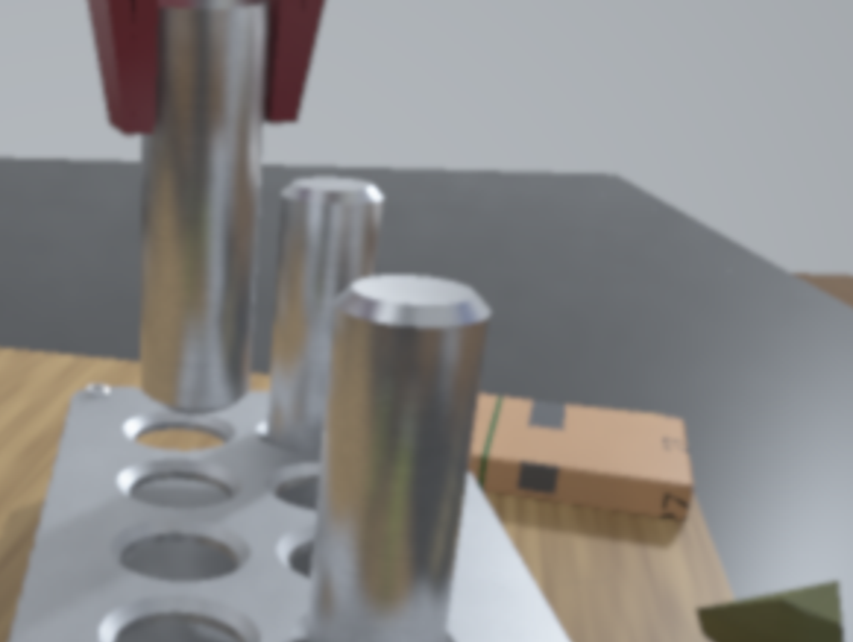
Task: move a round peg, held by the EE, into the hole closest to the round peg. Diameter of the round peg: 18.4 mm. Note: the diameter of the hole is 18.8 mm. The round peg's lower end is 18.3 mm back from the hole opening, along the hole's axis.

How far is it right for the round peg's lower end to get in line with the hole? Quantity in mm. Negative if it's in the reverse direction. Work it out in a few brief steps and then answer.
Tip at (194, 396), hole at (179, 482)
Gap along the axis ≈ 18.3 mm
Pushed straight in, it lands at (190, 494)
Its miss has a component of 11.5 px right
Scale that way ≈ 5.65 px/mm
Offset = 11.5 / 5.65 = 2.0 mm
Answer: -2.0
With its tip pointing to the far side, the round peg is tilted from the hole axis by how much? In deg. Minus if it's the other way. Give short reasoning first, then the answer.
If it were straight, the round peg would be seen about 71° from end-on
It's seen about 65° from end-on
Its tail end leans 71 - 65 = 6° to the near side, so its tip points to the far side
Answer: +6
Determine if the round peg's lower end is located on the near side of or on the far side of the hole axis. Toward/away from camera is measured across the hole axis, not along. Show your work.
Tip at (194, 396), hole at (179, 482)
Gap along the axis ≈ 18.3 mm
Pushed straight in, it lands at (190, 494)
Its miss has a component of 12.0 px to the near side
Scale that way ≈ 2.26 px/mm
Offset = 12.0 / 2.26 = 5.3 mm
Answer: near side
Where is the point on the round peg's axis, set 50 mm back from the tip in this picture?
(202, 90)
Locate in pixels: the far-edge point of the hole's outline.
(180, 462)
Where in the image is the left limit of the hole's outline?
(127, 480)
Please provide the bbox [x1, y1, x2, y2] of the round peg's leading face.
[152, 379, 237, 414]
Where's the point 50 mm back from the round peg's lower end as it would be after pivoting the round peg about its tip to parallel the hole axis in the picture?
(206, 86)
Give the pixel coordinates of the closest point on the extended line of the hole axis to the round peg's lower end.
(183, 385)
